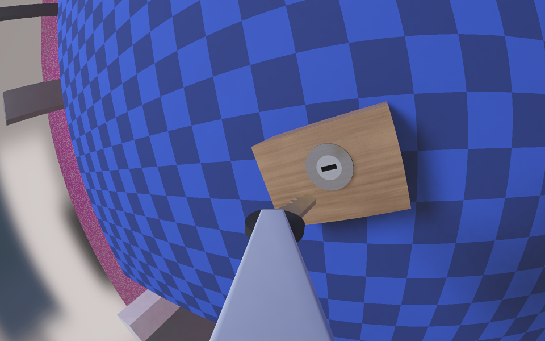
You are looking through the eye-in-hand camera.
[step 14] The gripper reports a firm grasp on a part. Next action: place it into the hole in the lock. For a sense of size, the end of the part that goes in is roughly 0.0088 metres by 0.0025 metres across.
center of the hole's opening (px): (328, 167)
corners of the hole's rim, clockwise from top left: (320, 167), (335, 163), (337, 168), (322, 171)
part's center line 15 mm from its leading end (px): (294, 209)
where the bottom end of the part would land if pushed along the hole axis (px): (326, 170)
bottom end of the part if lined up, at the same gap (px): (311, 193)
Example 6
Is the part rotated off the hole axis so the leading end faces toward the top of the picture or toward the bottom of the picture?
down
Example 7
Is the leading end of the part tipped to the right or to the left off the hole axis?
right
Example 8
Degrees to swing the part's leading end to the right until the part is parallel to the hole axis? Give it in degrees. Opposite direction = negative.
-4
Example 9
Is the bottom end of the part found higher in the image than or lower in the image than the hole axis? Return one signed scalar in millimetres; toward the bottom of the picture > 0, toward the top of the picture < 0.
1.8
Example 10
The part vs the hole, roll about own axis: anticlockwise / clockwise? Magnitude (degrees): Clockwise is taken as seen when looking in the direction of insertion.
23° clockwise
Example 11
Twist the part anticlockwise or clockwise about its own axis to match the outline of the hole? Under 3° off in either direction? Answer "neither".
anticlockwise
